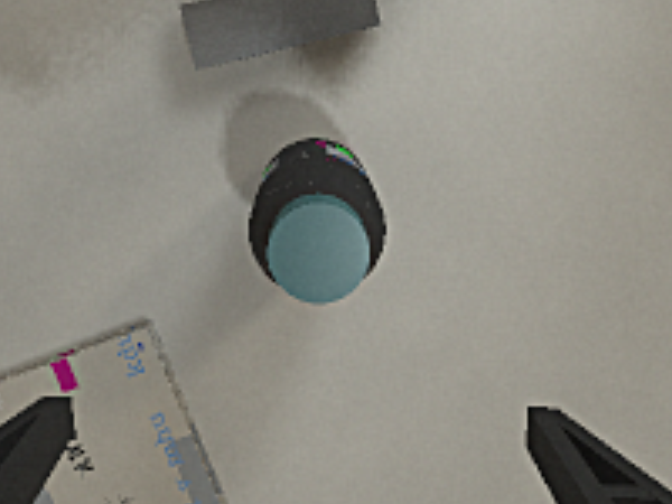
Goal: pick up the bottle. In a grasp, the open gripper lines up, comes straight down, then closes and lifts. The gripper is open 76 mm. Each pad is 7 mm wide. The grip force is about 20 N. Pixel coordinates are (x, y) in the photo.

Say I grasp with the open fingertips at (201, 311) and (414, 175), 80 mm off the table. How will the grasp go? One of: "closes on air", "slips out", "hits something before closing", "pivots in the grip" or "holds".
holds
